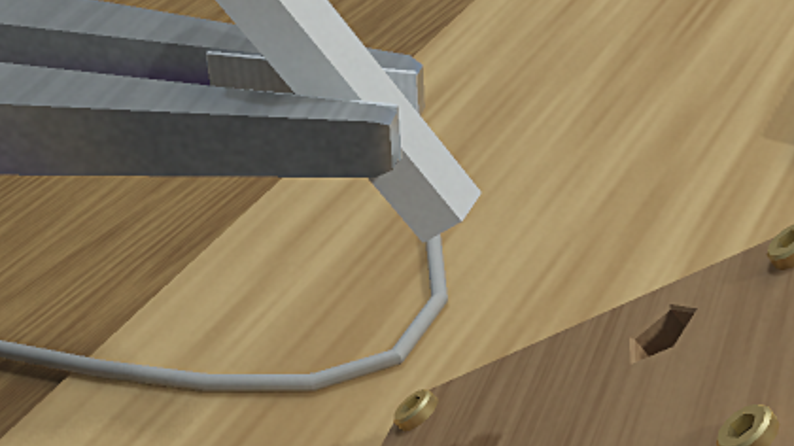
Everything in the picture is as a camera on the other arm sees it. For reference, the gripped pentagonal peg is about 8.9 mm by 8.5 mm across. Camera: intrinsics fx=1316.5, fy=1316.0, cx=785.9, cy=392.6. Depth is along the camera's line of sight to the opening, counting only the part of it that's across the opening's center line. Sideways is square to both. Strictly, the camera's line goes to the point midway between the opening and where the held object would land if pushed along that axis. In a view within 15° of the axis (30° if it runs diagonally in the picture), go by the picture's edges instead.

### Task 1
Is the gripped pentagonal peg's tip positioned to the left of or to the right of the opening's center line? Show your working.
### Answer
Tip at [448, 216], opening at [659, 331]
Gap along the axis ≈ 24.6 mm
Pushed straight in, it lands at [578, 363]
Its miss has a component of 82.3 px to the left
Scale that way ≈ 8.19 px/mm
Offset = 82.3 / 8.19 = 10.0 mm
Answer: left

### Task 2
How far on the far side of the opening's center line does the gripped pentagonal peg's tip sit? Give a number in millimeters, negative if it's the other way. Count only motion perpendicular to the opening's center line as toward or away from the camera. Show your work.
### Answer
Tip at [448, 216], opening at [659, 331]
Gap along the axis ≈ 24.6 mm
Pushed straight in, it lands at [578, 363]
Its miss has a component of 28.1 px further from the camera
Scale that way ≈ 3.4 px/mm
Offset = 28.1 / 3.4 = 8.3 mm
Answer: 8.3

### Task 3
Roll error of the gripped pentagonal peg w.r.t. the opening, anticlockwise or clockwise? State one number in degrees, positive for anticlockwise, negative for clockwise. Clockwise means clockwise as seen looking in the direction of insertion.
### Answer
11

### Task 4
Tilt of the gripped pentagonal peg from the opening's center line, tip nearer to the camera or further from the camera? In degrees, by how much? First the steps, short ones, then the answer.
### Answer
If it were straight, the gripped pentagonal peg would be seen about 74° from end-on
It's seen about 73° from end-on
Its tail end leans 74 - 73 = 1° nearer to the camera, so its tip points further from the camera
Answer: further, 1°

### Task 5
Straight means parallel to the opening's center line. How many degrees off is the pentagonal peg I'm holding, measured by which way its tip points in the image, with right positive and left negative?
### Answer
-2°

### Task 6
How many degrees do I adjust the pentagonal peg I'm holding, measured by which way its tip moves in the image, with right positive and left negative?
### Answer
2°

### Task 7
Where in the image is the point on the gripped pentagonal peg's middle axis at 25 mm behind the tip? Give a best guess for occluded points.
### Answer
[298, 35]

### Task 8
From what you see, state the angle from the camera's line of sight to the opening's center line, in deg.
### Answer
65°

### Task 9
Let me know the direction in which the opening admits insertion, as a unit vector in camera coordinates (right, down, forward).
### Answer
[0.53, 0.68, 0.51]

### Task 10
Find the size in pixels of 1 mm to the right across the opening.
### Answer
8.3

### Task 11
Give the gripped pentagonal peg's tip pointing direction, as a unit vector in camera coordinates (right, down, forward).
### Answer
[0.50, 0.69, 0.53]

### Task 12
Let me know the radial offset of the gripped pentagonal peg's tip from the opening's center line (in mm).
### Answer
13.0 mm
